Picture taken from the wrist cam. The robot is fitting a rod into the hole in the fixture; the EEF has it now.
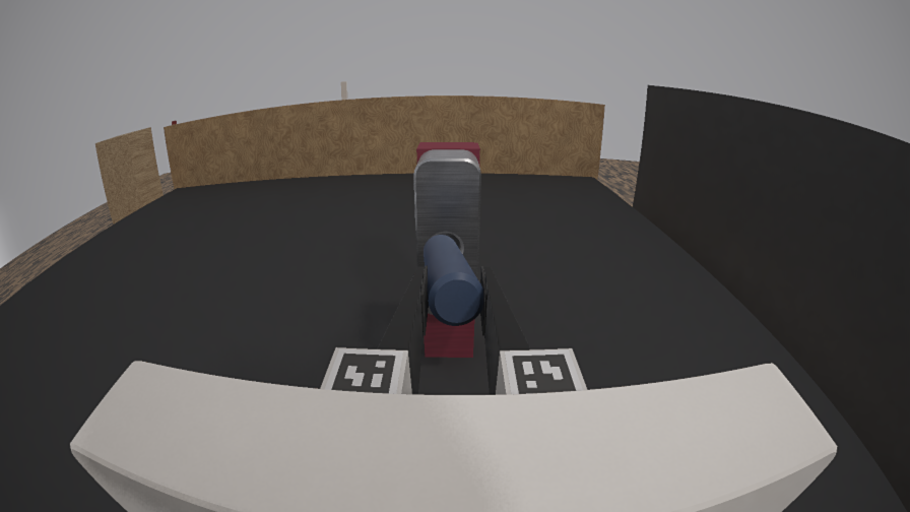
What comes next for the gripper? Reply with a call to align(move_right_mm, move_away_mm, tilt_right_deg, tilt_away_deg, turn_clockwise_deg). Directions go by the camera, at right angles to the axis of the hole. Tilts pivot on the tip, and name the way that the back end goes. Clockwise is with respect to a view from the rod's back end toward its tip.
align(2.9, 10.5, -5, 15, 0)
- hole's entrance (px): [445, 248]
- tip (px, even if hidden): [440, 251]
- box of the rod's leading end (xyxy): [426, 237, 453, 264]
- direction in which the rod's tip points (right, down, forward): [-0.10, -0.20, 0.97]
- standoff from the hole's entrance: 26 mm
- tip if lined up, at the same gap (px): [444, 268]
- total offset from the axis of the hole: 11 mm
